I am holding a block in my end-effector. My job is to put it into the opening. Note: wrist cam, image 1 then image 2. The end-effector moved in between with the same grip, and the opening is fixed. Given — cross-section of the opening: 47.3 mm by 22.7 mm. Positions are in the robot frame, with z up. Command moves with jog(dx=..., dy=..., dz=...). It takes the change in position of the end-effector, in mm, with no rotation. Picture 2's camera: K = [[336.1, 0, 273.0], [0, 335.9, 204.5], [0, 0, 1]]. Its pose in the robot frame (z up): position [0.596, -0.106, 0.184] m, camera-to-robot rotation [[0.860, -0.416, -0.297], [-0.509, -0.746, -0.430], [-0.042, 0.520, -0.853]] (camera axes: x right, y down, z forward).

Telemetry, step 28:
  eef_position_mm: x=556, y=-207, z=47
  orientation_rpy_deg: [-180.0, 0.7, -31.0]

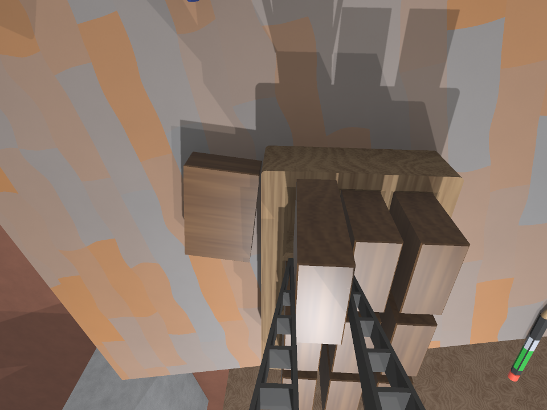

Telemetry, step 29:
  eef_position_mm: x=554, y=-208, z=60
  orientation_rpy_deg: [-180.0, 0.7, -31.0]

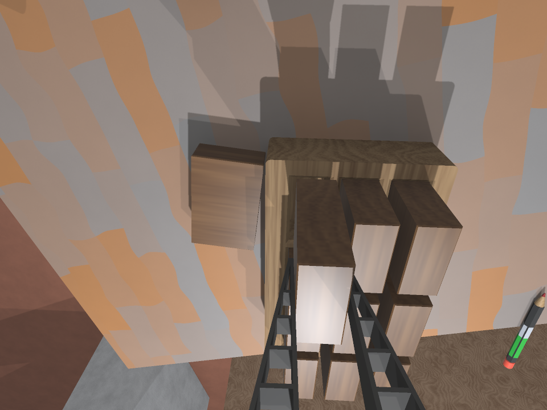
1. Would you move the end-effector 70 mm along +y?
jog(dx=0, dy=70, dz=0)
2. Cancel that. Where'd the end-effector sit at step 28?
x=556, y=-207, z=47
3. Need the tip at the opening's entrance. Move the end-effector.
jog(dx=-5, dy=-5, dz=-13)
